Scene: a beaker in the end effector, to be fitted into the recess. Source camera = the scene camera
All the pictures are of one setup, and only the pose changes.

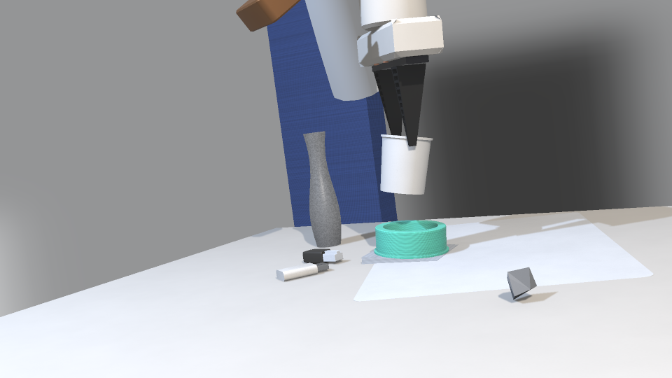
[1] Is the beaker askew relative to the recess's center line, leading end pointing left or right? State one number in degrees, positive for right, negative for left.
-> -6.9

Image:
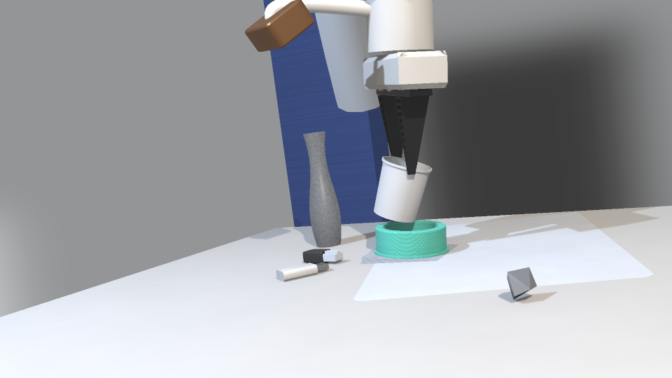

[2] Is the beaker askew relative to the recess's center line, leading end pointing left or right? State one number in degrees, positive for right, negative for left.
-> -15.4

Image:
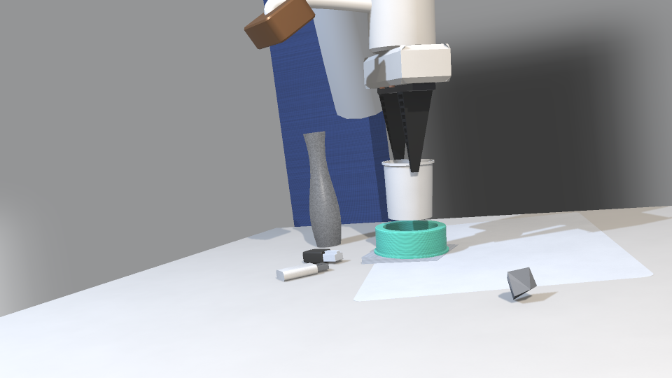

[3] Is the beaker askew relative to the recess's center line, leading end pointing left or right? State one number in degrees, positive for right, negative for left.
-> 0.0

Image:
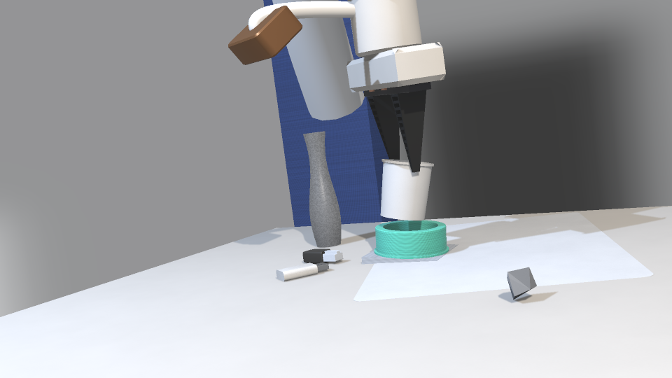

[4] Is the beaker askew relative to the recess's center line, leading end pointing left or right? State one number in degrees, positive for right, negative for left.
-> -7.7
